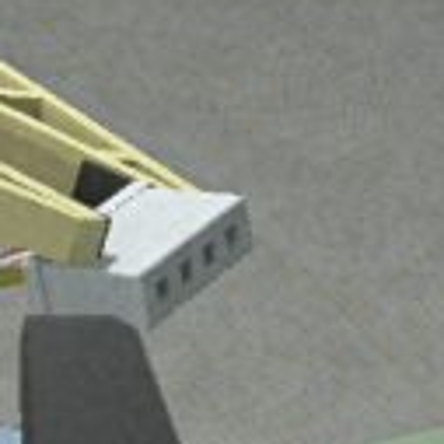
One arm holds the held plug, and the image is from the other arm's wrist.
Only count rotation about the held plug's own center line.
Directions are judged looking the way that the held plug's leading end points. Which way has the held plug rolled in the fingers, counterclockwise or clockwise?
clockwise
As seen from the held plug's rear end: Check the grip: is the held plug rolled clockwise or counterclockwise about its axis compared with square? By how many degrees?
clockwise, 26.0°
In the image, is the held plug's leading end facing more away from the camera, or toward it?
toward
